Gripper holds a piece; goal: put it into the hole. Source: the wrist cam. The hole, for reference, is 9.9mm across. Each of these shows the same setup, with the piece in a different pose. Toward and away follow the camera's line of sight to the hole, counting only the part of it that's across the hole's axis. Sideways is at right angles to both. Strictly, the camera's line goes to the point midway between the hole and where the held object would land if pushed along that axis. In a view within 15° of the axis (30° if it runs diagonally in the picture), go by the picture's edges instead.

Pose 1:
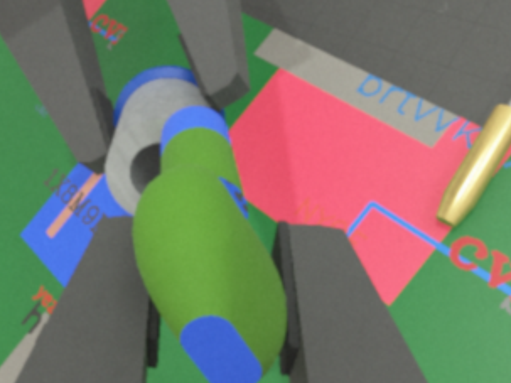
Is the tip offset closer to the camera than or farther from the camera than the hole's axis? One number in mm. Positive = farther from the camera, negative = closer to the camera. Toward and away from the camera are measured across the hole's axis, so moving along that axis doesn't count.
-6

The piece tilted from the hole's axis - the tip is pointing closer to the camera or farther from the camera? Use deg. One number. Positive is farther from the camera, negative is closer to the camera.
0

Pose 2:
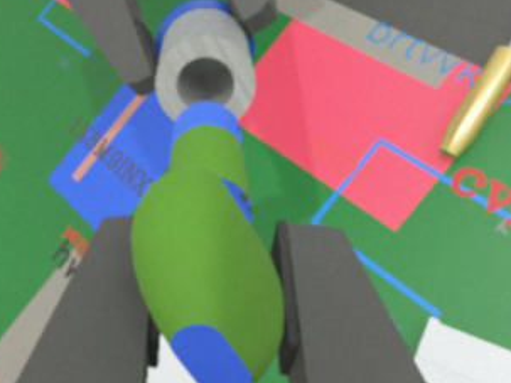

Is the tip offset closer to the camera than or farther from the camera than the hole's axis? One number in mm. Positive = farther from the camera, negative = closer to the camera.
0

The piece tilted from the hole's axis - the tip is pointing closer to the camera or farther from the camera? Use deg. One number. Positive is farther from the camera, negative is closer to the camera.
0

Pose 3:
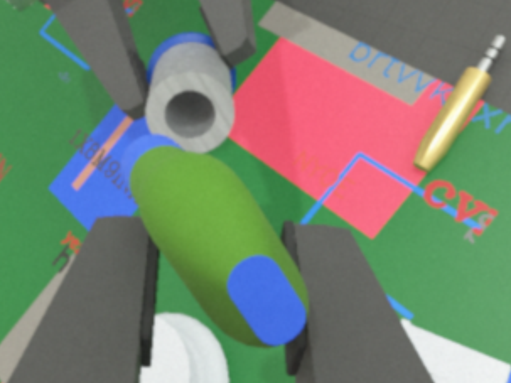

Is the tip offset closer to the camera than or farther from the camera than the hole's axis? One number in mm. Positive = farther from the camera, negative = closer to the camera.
-4

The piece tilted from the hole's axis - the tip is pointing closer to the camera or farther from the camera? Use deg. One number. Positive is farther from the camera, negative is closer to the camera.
14

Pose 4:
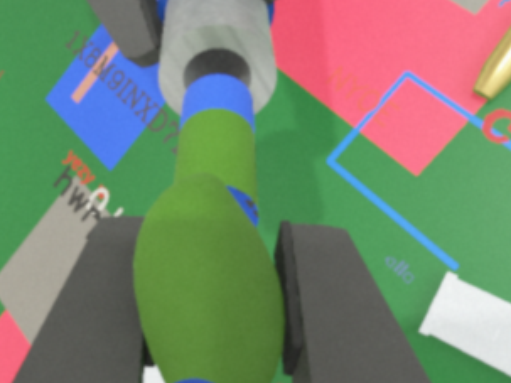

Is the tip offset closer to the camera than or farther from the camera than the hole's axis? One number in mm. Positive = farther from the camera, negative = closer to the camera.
0

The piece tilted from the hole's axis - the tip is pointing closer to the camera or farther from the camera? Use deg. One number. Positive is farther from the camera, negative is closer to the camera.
0

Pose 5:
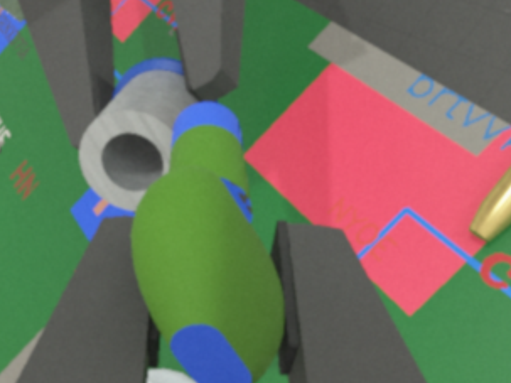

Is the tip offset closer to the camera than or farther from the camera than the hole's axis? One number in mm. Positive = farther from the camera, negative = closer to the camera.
-11

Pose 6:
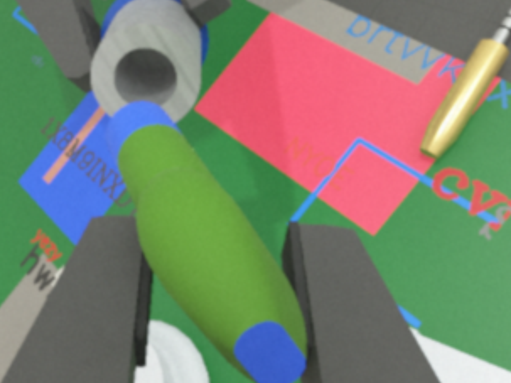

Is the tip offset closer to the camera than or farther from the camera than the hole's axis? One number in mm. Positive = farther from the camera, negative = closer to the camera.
4
